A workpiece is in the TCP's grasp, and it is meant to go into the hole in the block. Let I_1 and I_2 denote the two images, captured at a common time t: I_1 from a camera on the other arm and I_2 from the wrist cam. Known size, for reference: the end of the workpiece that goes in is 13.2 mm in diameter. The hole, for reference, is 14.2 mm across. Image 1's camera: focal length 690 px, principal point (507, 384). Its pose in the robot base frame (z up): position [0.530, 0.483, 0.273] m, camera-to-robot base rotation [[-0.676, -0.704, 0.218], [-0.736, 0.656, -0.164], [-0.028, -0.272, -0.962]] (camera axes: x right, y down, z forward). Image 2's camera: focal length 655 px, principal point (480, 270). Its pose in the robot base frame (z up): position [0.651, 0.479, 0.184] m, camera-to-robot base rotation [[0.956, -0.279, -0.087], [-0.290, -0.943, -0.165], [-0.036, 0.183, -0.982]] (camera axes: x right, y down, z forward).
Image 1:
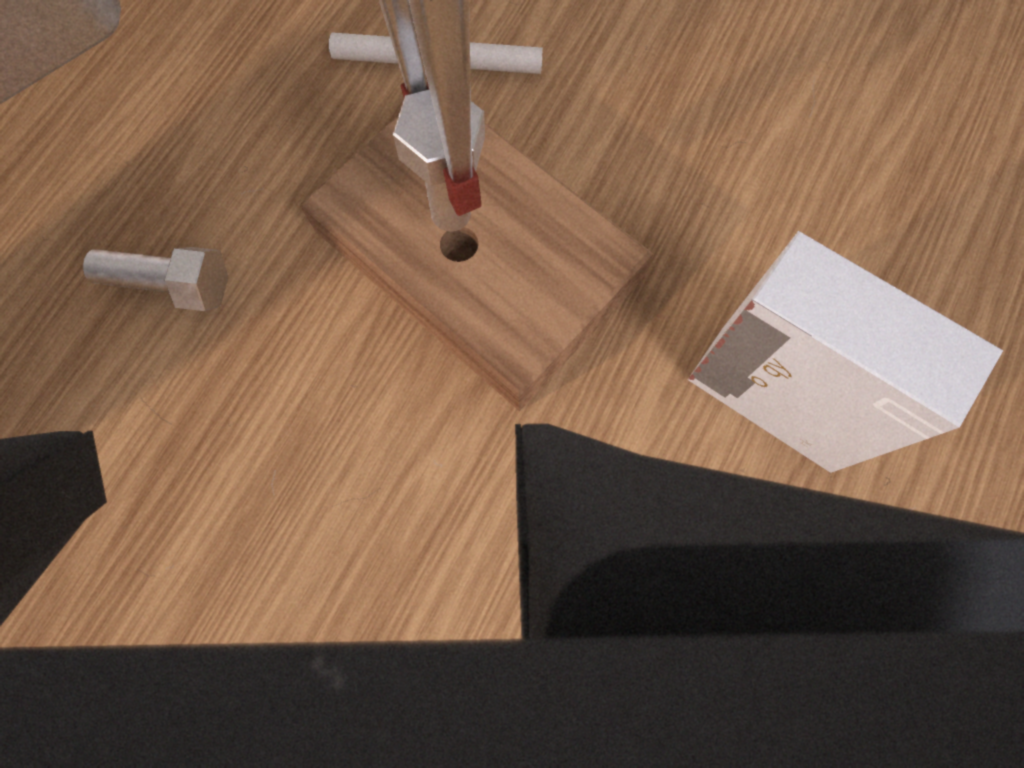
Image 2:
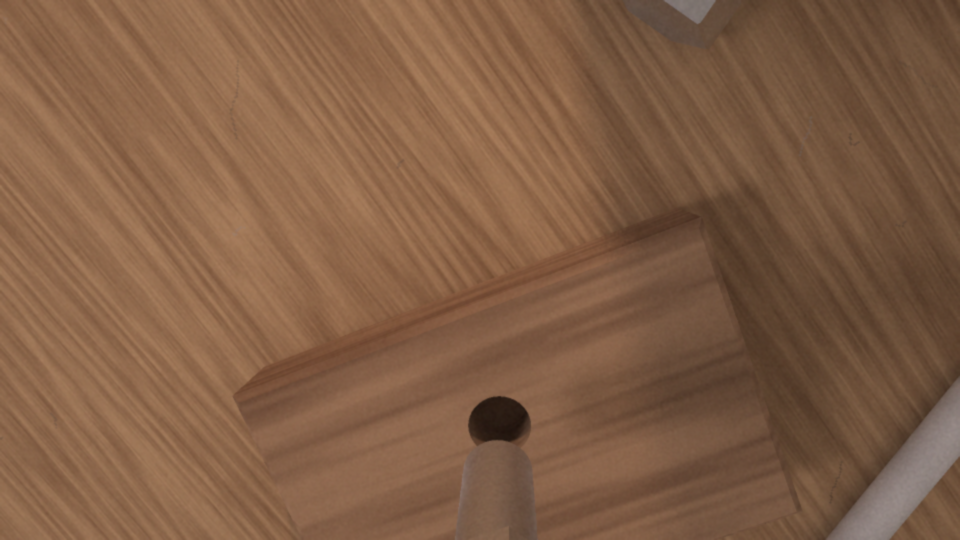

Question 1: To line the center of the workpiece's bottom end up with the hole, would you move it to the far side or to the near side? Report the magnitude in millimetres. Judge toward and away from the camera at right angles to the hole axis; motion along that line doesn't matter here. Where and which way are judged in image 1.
far side, 0.4 mm
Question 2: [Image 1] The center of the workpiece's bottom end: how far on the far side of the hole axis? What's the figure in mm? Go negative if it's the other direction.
-0.4
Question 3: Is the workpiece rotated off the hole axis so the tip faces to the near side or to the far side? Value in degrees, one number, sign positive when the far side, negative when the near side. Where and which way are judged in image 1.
0
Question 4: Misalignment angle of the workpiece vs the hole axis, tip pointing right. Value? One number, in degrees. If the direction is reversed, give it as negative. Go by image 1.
-2
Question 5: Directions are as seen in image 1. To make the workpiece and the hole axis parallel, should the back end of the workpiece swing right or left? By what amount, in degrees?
left, 2 degrees
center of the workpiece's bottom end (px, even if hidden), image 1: (451, 215)
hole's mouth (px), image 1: (459, 244)
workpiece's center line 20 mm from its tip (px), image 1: (446, 181)
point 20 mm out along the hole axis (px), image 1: (453, 216)
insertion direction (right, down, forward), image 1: [0.03, 0.27, 0.96]
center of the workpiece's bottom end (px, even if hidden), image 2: (497, 468)
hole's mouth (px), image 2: (499, 426)
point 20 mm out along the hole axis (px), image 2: (498, 468)
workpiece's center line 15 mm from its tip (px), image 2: (496, 514)
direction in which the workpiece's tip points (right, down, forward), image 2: [0.04, -0.22, 0.97]
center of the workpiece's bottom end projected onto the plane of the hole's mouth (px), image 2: (498, 422)
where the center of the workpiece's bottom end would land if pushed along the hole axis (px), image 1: (457, 245)
